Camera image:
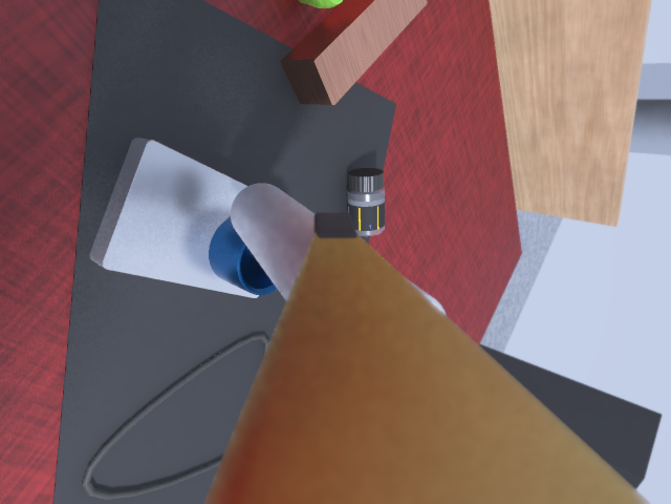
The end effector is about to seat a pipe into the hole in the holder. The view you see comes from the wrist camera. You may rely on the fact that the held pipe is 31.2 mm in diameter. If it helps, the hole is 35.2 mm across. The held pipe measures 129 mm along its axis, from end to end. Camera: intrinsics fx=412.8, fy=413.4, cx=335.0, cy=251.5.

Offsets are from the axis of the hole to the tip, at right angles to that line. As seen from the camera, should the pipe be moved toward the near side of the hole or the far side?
far

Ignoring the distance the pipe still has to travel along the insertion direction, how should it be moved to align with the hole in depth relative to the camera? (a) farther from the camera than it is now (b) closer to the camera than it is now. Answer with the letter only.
a

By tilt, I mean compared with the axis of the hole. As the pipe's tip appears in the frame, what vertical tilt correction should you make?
Tip tilted down

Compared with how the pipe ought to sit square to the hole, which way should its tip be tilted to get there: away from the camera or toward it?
Toward it

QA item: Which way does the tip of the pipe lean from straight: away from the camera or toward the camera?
The tip leans 21° away from the camera.
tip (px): [261, 213]
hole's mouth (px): [268, 260]
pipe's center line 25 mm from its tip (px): [275, 227]
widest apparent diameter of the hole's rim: 62 px
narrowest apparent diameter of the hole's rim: 45 px
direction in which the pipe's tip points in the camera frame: [-0.42, -0.34, 0.84]
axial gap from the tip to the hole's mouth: 6.5 mm
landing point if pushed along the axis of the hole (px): [252, 210]
